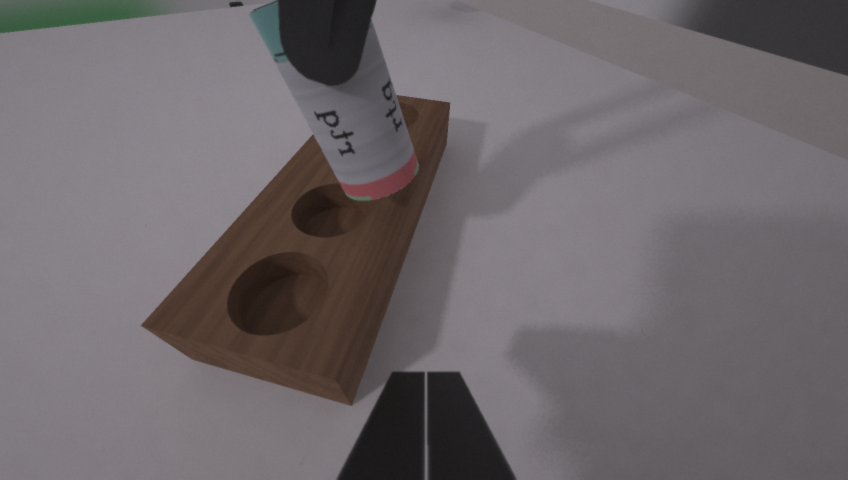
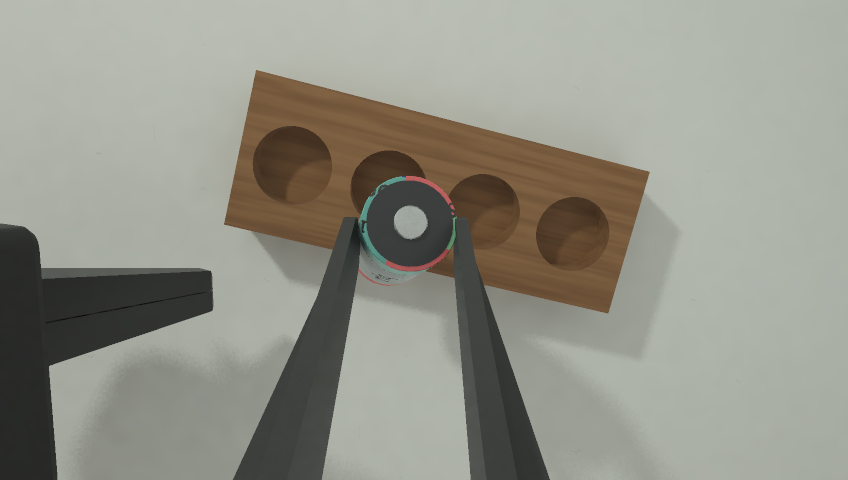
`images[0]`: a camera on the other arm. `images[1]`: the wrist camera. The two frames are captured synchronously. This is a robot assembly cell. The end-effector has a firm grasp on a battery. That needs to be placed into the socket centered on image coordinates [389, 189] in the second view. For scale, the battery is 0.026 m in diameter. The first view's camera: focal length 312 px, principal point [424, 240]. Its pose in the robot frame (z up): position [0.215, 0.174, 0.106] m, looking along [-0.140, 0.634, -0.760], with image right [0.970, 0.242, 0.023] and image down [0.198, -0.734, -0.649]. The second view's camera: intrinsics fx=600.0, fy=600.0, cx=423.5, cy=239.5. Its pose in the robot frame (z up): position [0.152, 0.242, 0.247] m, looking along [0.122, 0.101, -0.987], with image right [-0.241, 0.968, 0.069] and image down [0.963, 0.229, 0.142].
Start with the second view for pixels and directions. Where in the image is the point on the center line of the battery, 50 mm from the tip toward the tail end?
[410, 222]

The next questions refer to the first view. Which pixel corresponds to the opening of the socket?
[331, 208]

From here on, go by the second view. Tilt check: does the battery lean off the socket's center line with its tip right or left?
left

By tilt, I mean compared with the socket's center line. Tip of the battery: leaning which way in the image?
Left

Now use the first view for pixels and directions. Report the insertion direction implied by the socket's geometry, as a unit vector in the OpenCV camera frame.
[-0.02, 0.65, 0.76]

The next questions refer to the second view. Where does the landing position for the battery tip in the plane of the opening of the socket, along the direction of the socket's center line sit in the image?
[388, 242]

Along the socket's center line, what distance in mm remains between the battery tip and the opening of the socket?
15.3 mm

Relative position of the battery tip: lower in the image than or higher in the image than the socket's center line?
lower

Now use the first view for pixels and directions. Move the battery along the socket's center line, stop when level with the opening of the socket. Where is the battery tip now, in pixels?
[384, 210]

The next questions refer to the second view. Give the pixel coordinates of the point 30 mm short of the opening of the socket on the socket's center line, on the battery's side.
[390, 194]

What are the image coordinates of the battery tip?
[388, 248]

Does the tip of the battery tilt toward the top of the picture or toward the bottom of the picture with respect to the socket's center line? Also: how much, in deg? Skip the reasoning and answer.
down, 16.8°

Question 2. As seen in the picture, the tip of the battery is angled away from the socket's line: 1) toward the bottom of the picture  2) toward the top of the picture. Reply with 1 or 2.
1

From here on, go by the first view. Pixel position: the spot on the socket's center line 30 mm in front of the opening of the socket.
[310, 134]

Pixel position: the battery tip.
[381, 176]

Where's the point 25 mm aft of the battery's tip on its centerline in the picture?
[349, 101]

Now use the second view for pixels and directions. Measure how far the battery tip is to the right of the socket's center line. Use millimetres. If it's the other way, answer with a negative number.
-0.6
